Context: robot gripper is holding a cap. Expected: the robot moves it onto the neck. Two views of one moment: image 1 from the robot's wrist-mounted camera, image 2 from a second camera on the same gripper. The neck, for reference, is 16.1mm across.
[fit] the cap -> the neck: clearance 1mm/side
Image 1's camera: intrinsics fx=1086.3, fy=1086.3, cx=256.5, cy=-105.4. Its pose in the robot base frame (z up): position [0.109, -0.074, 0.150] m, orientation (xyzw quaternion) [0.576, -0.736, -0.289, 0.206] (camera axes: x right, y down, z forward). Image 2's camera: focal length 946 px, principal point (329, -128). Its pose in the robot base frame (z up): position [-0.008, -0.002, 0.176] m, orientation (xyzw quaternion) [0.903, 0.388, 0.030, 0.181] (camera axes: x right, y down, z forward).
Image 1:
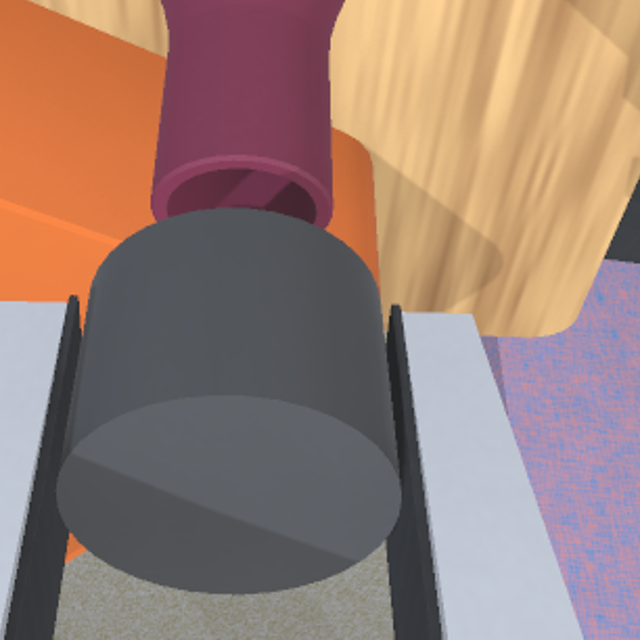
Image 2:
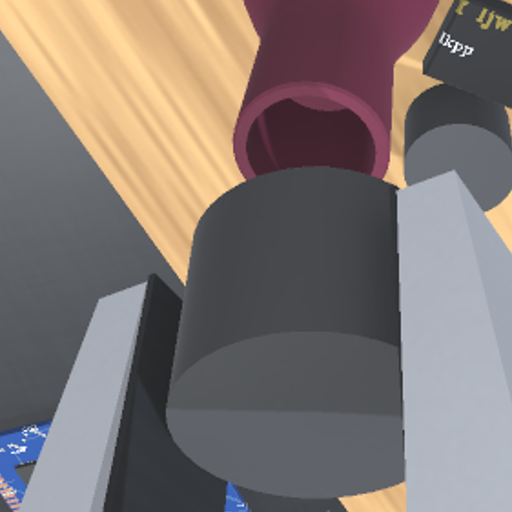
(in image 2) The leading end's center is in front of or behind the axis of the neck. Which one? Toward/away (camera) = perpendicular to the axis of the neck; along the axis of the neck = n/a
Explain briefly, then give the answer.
Image 2: leading end at (317, 252), neck at (310, 151)
Image 1: leading end at (234, 309), neck at (241, 212)
Let g be the gap along the axis, d the offset away from image 2's camera, and s the offset to the right in image 2
s ≈ 2.1 mm
In image 2 it looks 8.6 mm out along the axis: 0.61 g + 0.79 d - 0.01 s = 8.6
In image 1 it looks 7.3 mm out along the axis: 0.85 g - 0.43 d - 0.31 s = 7.3
Solving: g = 10.7 mm, d = 2.7 mm
=> behind

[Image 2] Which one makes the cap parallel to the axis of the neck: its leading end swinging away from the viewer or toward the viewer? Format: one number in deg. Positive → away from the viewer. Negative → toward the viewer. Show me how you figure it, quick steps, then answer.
Leading end at (317, 252)
10 mm back along its center line: (315, 355)
If it were straight, that would be at (305, 340)
The difference has a component of 15.0 px away from the viewer
At about 9.18 px/mm, that's 15.0 / 9.18 = 1.6 mm
Its rear end leans asin(1.6 / 10) = 9° that way, so its leading end points toward the viewer
=> 9

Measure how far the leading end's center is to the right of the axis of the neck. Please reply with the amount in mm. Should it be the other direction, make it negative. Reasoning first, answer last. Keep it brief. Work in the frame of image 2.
Leading end at (317, 252), neck at (310, 151)
Gap along the axis ≈ 10.7 mm
Pushed straight on, it lands at (327, 175)
Its miss has a component of 20.5 px to the right
Scale that way ≈ 9.85 px/mm
Offset = 20.5 / 9.85 = 2.1 mm
=> 2.1

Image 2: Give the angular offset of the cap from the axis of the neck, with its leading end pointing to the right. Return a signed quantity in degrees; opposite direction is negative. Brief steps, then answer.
Leading end at (317, 252)
10 mm back along its center line: (315, 355)
If it were straight, that would be at (305, 340)
The difference has a component of 12.0 px to the right
At about 12.22 px/mm, that's 12.0 / 12.22 = 1.0 mm
Its rear end leans asin(1.0 / 10) = 6° that way, so its leading end points to the left
=> -6
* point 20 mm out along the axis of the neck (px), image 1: (230, 450)
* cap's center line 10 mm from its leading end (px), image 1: (231, 427)
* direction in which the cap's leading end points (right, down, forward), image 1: [0.01, -0.51, 0.86]
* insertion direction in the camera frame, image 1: [0.03, -0.66, 0.75]
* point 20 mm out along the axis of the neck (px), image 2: (284, 305)
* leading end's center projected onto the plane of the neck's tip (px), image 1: (240, 190)
